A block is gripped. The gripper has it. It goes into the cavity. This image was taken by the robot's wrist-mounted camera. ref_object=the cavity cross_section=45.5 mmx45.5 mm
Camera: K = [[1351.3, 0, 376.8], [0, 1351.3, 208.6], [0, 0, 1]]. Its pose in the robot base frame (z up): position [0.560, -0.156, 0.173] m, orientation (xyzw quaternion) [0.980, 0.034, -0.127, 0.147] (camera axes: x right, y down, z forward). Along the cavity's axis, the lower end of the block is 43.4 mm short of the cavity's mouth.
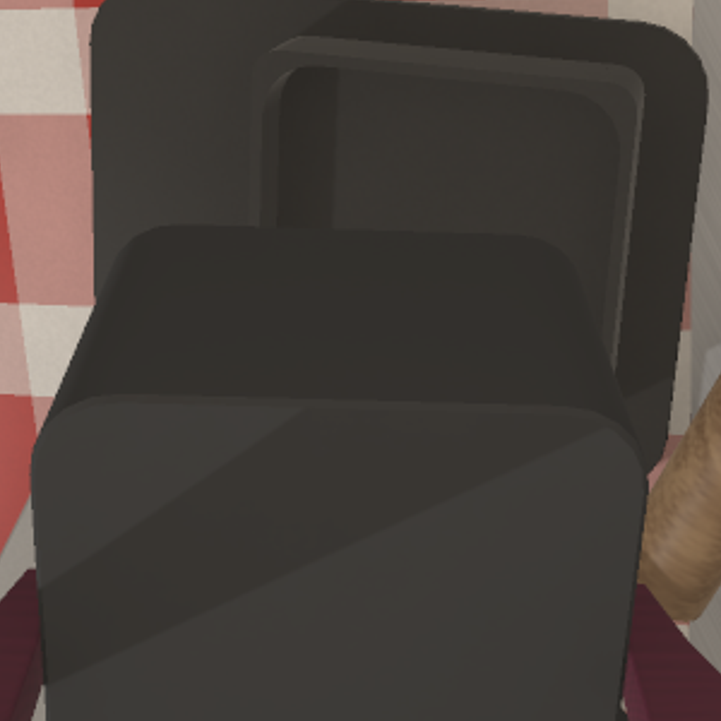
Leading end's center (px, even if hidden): x=342, y=437
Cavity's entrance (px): x=428, y=253
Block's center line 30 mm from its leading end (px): x=335, y=639
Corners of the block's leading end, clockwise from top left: x=110, y=224, x=584, y=239, x=545, y=624, x=125, y=614
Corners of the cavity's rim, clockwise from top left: x=263, y=60, x=626, y=96, x=590, y=442, x=256, y=389
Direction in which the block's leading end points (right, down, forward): [-0.01, -0.37, 0.93]
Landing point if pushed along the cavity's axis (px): x=438, y=290
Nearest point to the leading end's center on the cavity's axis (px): x=328, y=390
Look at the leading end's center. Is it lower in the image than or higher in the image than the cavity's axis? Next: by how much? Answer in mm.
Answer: Lower, 4.9 mm
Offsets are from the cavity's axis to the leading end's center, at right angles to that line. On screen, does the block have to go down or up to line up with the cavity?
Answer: Up
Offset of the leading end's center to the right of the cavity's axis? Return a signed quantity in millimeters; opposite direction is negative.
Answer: 1.3
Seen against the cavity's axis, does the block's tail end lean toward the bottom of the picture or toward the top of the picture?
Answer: Down
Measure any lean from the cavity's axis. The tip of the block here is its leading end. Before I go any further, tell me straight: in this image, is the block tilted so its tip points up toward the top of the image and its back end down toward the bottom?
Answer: Yes
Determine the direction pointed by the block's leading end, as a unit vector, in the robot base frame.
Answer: [-0.27, 0.07, -0.96]
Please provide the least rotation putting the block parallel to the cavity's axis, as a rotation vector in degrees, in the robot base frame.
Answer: [-4, -16, 0]
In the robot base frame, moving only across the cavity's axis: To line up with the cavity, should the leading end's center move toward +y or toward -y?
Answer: +y
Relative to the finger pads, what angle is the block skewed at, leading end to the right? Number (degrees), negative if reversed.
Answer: 0
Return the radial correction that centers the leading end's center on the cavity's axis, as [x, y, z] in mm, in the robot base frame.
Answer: [-1.5, 4.8, 0.0]
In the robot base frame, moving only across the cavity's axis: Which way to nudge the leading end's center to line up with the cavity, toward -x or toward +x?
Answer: -x
